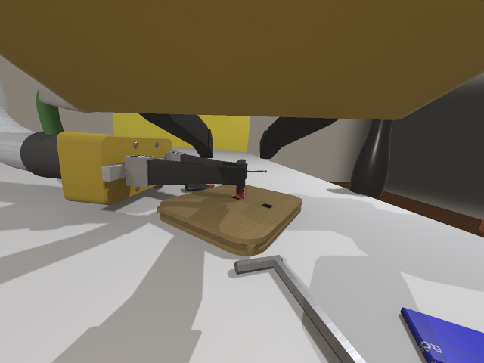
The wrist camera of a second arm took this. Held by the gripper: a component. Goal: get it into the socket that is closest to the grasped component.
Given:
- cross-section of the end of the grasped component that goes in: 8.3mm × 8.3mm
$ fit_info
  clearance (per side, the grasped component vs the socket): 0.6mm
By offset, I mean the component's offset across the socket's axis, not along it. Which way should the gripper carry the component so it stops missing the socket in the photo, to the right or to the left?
It should carry it to the left.
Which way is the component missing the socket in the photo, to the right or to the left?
It's missing it to the right.
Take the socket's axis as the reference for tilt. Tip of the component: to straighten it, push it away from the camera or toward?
Toward
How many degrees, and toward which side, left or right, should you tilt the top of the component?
5 degrees, right
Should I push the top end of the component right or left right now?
Right
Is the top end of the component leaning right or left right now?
Left
